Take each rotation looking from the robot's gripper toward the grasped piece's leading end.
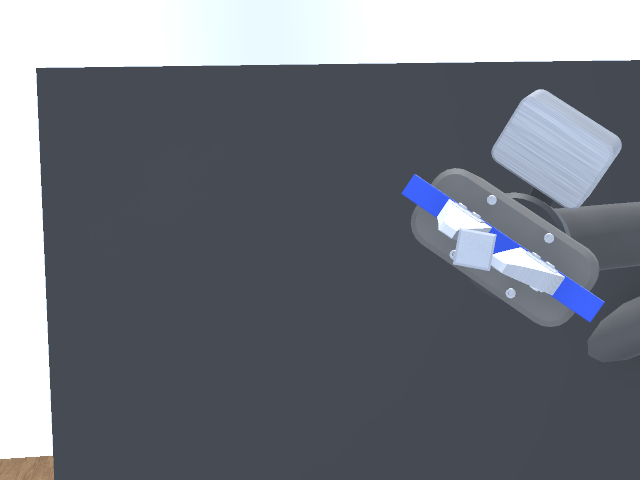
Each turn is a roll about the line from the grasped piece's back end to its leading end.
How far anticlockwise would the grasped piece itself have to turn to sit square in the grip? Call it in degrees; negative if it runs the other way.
24
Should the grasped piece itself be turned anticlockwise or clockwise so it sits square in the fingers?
anticlockwise
